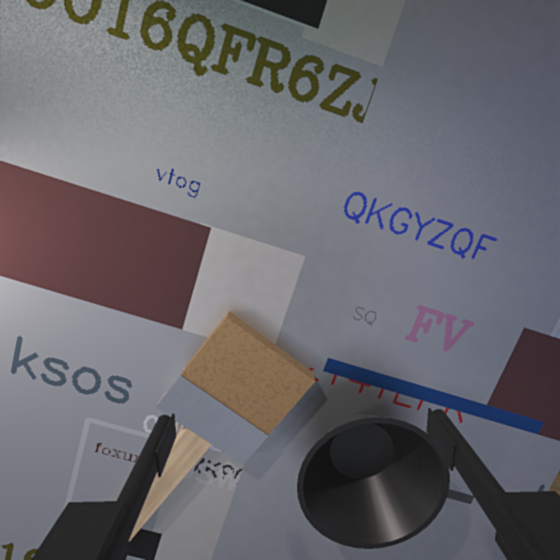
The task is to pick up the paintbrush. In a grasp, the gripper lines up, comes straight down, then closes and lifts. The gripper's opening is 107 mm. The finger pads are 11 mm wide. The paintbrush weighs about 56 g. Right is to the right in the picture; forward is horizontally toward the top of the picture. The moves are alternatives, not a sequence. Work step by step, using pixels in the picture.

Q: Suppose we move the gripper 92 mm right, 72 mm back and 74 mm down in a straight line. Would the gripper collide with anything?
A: Path of the gripper's tip: (301, 422) to (433, 455)
Height above the table: 76 mm to 3 mm
After 88 mm, a finger hits the bowl at (303, 462).
Answer: Yes

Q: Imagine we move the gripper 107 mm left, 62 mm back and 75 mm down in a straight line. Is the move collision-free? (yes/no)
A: Path of the gripper's tip: (301, 422) to (125, 443)
Height above the table: 76 mm to 2 mm
After 124 mm, a finger hits the paintbrush at (230, 432).
Answer: no

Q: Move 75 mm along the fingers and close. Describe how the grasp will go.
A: Open fingertips: (205, 353) and (380, 350)
Their height above the table: 1 mm
Way in: a finger hits the paintbrush at (202, 369).
Answer: A finger hits the paintbrush on the way in.

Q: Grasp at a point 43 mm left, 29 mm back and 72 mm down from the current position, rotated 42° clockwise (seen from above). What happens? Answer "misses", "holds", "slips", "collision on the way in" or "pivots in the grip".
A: Open fingertips: (155, 344) and (288, 448)
Their height above the table: 4 mm
Way in: a finger hits the bowl at (298, 476).
Answer: collision on the way in

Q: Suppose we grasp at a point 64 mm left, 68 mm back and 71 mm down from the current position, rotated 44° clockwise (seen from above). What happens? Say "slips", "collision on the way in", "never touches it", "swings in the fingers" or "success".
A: Open fingertips: (125, 403) and (255, 502)
Their height above the table: 6 mm
Way in: clear.
The fingers overlap it by 6 mm from their tips.
Width at the pads: 19 mm
Once gripped, the pads press on it about 5° from head-on.
Weight: about 56 g
Center of mass: (204, 426), 21 mm horizontally from the middle of where it's gripped
The pads can hold that.
Answer: success
